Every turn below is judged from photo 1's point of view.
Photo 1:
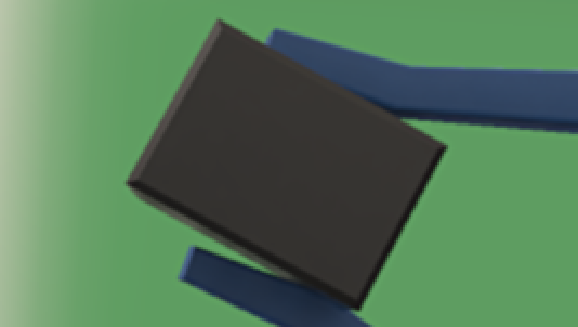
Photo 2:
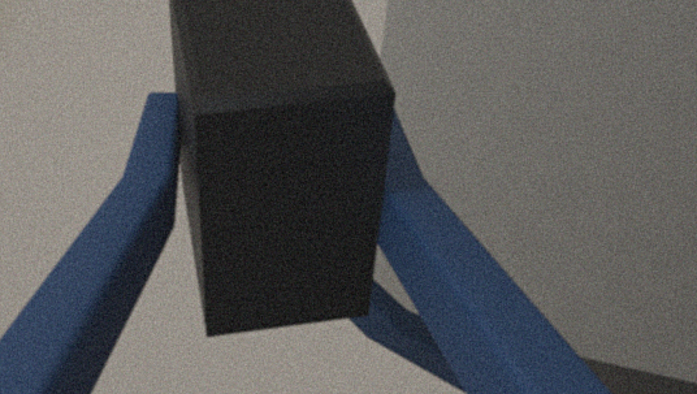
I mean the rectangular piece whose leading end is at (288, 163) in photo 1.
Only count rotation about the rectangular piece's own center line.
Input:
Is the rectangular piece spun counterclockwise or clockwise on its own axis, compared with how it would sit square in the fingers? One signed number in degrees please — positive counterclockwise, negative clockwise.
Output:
-9
